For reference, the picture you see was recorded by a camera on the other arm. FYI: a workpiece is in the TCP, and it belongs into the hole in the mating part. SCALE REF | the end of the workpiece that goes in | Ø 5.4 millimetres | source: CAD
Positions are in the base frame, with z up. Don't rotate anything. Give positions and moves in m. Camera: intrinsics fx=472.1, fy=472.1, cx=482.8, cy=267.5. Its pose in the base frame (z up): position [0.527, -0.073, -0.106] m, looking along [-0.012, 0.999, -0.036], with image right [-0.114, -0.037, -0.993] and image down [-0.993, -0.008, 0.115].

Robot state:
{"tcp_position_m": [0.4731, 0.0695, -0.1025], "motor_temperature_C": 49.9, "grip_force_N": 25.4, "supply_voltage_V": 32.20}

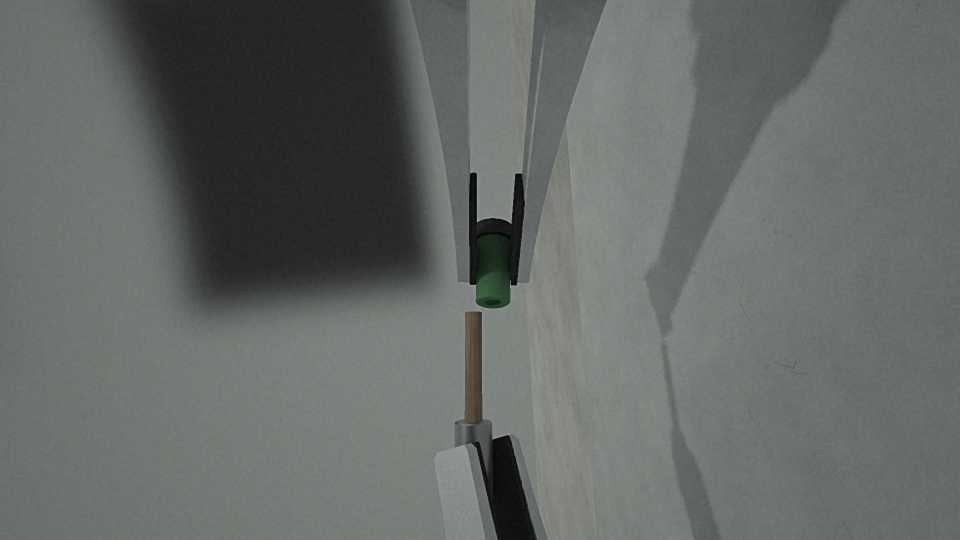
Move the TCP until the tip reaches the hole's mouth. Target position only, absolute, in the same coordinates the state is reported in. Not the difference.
[0.4755, 0.0678, -0.1090]
